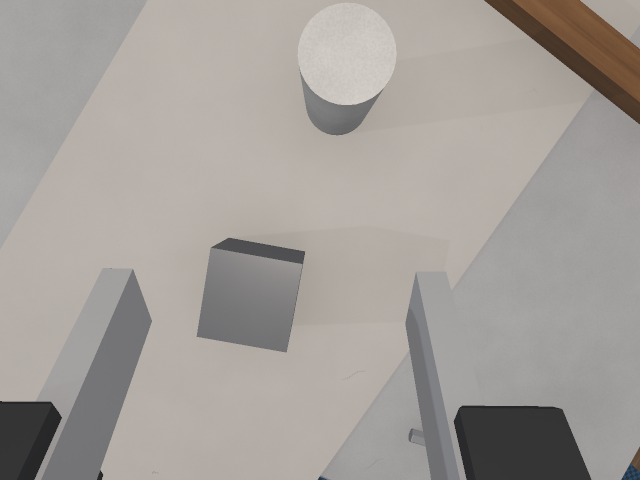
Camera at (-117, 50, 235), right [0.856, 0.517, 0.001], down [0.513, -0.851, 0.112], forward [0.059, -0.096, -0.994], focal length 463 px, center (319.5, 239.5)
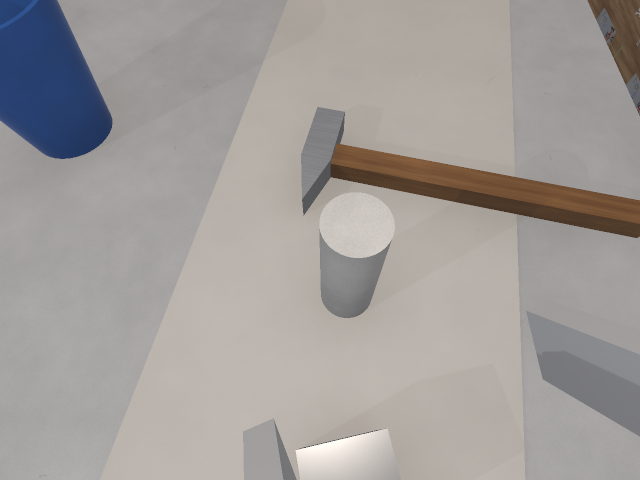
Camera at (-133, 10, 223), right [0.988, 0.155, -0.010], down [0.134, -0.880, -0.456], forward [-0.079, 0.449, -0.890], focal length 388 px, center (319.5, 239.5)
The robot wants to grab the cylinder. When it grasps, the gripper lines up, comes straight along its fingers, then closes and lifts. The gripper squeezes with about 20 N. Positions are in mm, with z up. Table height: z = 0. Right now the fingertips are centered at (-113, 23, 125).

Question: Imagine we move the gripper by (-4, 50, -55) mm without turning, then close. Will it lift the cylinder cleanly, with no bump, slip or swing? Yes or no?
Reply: No

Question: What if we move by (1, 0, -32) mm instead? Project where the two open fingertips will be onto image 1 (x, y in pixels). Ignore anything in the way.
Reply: (186, 270) and (392, 272)

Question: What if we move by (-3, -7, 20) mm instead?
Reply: (80, 336) and (399, 339)

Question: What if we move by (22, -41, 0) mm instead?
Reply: (142, 469) and (394, 472)

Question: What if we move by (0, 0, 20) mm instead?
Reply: (107, 314) and (428, 317)
